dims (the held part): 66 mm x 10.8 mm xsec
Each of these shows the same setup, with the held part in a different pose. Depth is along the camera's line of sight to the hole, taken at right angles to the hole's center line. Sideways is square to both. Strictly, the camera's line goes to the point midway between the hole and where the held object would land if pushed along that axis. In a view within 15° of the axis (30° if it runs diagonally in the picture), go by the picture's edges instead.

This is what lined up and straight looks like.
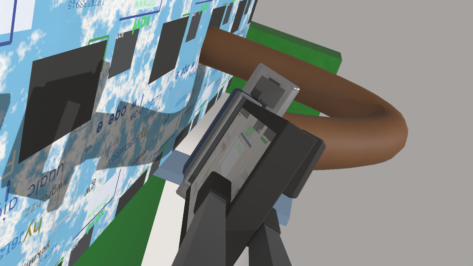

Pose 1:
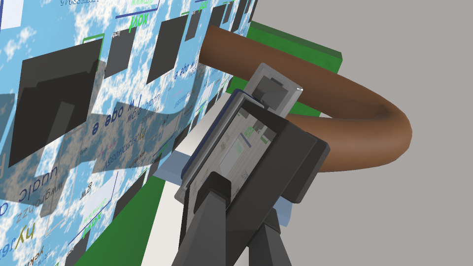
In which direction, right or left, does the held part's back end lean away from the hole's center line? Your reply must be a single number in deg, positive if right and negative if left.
0

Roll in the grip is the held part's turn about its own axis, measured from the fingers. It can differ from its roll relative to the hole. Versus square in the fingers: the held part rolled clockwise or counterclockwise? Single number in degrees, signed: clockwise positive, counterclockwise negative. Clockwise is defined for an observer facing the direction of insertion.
0

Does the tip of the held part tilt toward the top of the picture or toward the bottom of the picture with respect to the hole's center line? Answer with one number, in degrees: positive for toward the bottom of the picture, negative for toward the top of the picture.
0
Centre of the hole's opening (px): (222, 148)

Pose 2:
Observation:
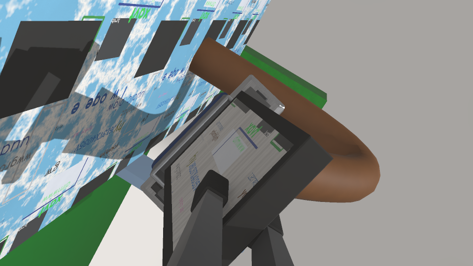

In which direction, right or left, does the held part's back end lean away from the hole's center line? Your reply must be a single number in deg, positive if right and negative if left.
2

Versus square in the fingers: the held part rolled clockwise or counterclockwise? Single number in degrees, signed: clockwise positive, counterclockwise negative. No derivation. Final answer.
11

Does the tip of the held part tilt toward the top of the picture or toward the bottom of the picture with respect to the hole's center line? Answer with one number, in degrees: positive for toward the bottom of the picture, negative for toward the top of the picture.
-6
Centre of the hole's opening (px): (197, 143)

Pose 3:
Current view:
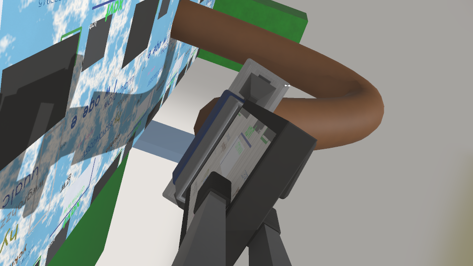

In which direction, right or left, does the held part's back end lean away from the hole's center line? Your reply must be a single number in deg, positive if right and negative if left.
-2

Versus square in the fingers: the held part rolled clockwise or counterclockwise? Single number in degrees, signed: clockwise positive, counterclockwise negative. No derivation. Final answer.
0

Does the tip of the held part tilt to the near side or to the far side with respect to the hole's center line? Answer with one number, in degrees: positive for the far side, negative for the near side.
7
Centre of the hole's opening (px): (217, 157)

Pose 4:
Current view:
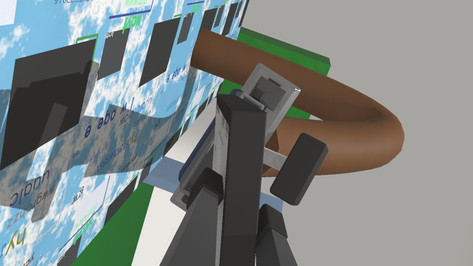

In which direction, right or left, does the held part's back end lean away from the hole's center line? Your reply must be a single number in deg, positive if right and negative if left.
-2

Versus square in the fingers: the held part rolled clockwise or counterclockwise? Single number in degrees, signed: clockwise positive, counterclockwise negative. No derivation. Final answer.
-29

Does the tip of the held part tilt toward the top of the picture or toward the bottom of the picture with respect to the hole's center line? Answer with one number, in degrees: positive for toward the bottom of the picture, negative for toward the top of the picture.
-1
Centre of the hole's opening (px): (221, 148)

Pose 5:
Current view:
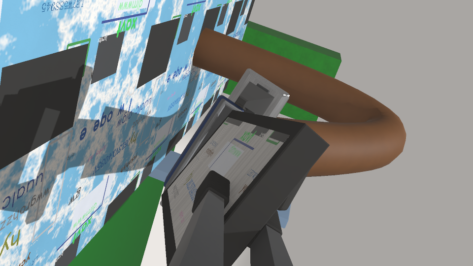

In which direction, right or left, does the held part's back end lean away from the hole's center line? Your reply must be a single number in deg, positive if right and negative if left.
6

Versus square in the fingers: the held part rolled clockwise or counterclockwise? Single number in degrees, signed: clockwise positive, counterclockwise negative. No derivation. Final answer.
7

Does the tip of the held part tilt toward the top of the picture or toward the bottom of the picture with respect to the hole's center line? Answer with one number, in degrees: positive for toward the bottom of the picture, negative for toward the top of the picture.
2
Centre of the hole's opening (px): (203, 156)

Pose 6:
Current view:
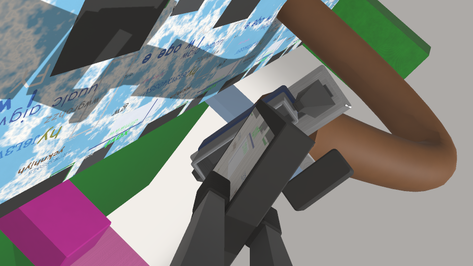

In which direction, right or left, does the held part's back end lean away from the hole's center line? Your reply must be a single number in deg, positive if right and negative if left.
4

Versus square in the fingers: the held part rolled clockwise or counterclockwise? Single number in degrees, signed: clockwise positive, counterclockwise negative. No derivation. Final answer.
0

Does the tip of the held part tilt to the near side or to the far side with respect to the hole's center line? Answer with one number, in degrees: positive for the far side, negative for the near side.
9
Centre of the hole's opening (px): (243, 143)

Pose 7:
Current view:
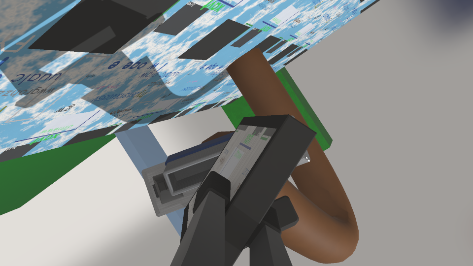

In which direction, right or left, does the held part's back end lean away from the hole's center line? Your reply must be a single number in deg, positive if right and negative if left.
1

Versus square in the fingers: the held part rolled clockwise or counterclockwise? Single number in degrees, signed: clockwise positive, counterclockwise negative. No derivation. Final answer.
0

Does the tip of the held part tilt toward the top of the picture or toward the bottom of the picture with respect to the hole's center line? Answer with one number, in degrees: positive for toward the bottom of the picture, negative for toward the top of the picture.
6
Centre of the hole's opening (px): (221, 164)
